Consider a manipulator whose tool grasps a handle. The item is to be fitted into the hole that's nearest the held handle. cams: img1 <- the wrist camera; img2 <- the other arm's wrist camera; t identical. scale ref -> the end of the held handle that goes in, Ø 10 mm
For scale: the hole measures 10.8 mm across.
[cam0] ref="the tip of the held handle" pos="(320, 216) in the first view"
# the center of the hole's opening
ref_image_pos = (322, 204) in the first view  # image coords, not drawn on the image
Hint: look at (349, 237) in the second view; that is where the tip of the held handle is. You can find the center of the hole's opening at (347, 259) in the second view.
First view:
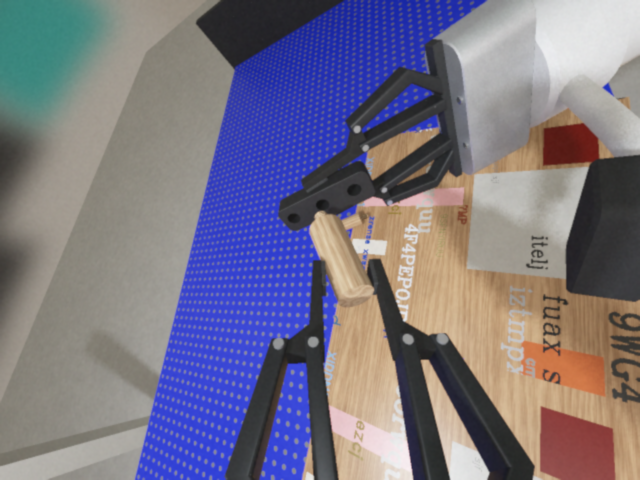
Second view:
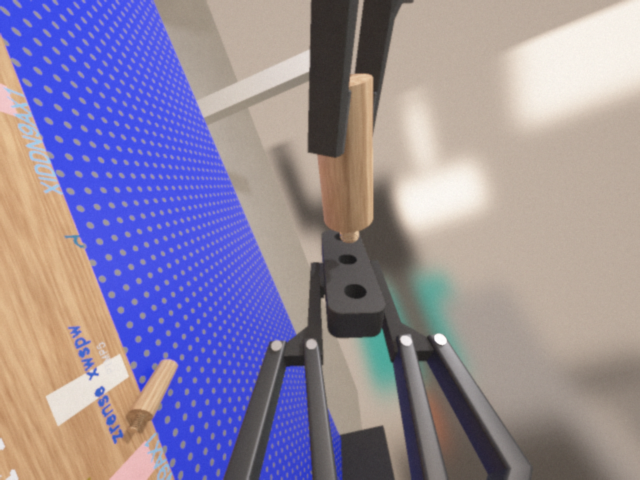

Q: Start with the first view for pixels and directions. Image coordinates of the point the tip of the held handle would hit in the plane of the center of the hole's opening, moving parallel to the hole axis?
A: (320, 205)
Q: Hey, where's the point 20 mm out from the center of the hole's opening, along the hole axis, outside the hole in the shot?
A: (323, 221)
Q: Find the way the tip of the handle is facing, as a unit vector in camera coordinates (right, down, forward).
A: [-0.27, -0.70, 0.66]
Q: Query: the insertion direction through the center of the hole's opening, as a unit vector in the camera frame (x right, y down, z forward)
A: [-0.02, -0.73, 0.68]
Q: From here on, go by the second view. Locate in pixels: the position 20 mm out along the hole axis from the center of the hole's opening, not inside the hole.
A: (349, 227)
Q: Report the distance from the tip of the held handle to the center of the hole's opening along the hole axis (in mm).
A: 13.1 mm
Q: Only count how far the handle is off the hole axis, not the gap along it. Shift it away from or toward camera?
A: Toward
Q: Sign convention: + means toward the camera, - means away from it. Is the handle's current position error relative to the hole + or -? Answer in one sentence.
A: The error is -.
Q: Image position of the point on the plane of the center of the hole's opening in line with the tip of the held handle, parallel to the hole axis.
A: (348, 257)
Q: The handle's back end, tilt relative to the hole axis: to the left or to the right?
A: Left
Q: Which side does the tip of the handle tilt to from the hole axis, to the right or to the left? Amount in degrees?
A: Right, 5°
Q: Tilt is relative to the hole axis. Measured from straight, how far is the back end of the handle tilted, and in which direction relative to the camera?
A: 13°, toward the camera
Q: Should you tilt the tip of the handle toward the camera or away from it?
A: toward
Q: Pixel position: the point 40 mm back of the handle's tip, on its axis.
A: (345, 169)
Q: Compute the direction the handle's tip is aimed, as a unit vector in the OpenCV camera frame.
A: [0.13, 0.73, 0.68]
